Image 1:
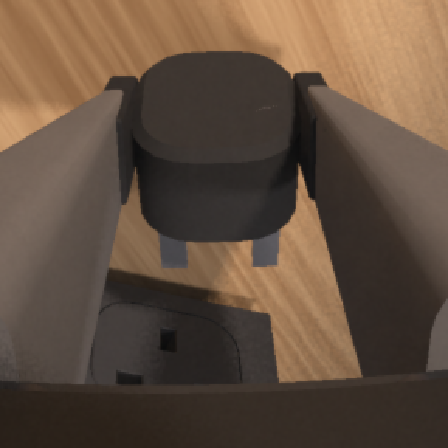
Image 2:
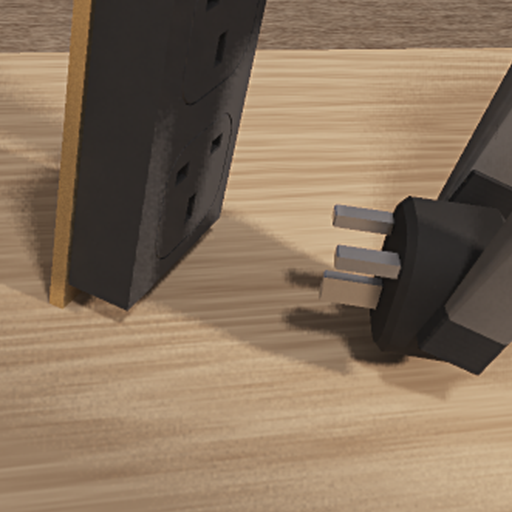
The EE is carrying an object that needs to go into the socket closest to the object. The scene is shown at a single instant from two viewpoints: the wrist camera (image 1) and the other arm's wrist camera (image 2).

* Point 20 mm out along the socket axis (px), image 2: [256, 210]
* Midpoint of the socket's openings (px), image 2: [194, 186]
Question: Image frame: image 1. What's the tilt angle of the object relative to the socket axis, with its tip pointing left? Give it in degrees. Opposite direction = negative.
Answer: -19
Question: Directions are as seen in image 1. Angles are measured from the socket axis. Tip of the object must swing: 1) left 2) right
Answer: 1
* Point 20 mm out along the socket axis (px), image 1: [190, 316]
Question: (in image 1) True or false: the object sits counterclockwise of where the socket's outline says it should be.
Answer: False.
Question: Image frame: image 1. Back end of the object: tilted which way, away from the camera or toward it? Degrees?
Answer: Toward the camera, 10°
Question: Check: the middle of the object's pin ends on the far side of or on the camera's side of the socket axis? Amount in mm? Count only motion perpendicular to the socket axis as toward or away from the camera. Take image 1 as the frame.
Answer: Far side, 7 mm
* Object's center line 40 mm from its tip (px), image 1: [216, 109]
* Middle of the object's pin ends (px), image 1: [219, 235]
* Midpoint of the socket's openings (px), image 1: [168, 359]
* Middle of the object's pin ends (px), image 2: [326, 263]
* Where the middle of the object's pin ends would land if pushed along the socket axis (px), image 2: [190, 209]
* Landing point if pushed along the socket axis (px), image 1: [168, 338]
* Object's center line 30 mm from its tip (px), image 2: [435, 280]
